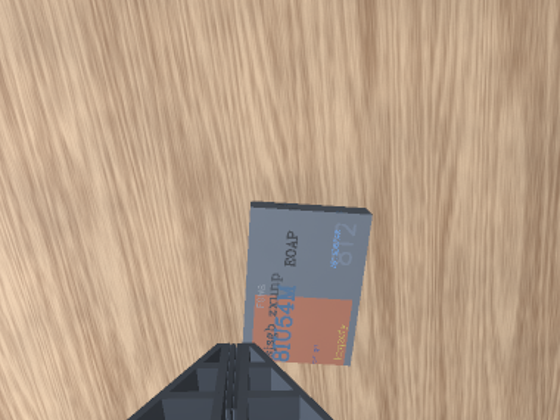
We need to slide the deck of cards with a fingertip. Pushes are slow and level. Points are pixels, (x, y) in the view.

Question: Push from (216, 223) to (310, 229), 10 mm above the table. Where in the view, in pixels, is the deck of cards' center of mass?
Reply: (302, 285)

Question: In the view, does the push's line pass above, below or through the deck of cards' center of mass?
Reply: Above it

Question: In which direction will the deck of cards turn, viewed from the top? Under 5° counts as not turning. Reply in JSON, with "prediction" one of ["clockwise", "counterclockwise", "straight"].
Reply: {"prediction": "clockwise"}
